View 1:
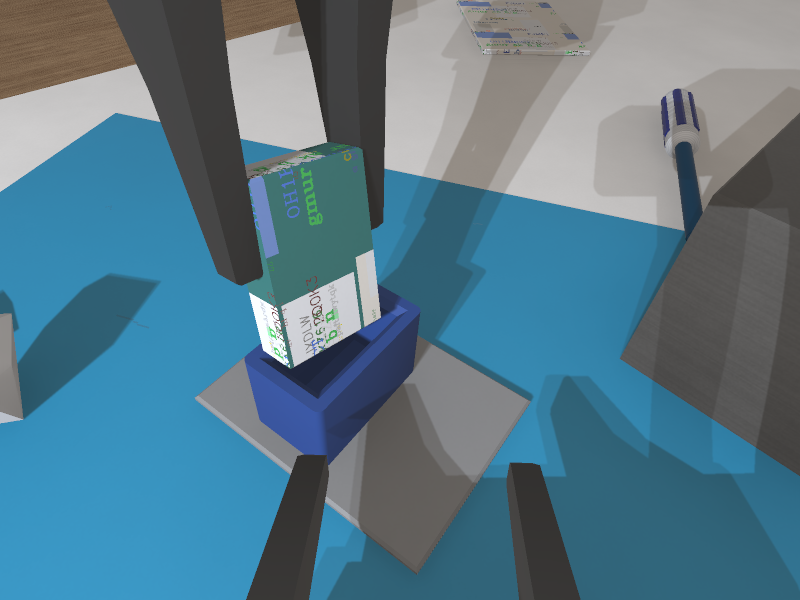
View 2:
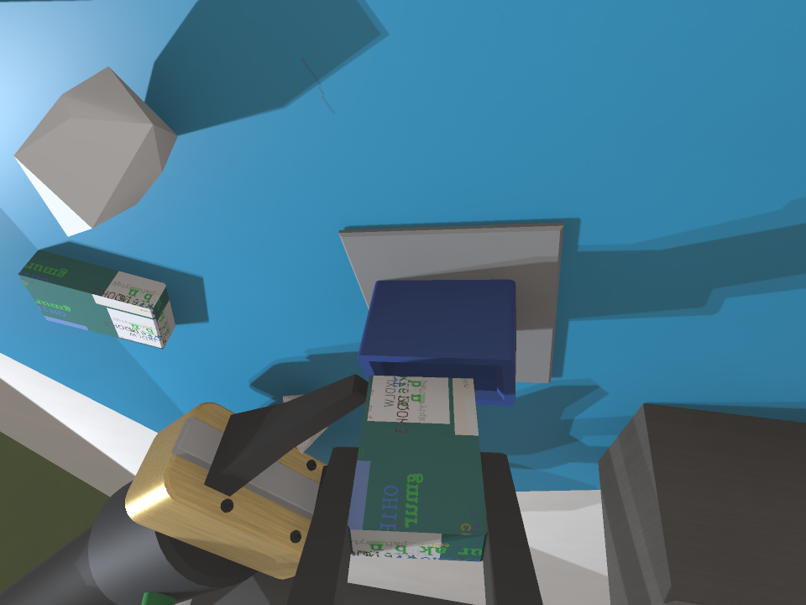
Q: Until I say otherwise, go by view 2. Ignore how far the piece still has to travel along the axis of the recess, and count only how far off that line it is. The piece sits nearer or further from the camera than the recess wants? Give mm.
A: Further, 1 mm.
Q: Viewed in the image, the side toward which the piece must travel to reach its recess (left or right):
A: Right
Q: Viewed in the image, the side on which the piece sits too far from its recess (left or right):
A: Left
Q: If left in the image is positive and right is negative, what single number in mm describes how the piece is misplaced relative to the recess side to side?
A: +4 mm
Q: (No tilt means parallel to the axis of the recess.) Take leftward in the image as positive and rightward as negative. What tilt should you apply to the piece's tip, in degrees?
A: -5°
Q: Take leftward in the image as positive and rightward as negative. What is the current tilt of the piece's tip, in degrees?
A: 5°
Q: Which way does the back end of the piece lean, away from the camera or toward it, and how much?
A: Toward the camera, 17 degrees.
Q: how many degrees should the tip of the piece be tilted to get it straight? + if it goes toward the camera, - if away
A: +17°
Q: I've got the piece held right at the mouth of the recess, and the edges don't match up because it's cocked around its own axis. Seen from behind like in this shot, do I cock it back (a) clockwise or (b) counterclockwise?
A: b
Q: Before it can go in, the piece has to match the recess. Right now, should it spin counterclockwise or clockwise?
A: counterclockwise
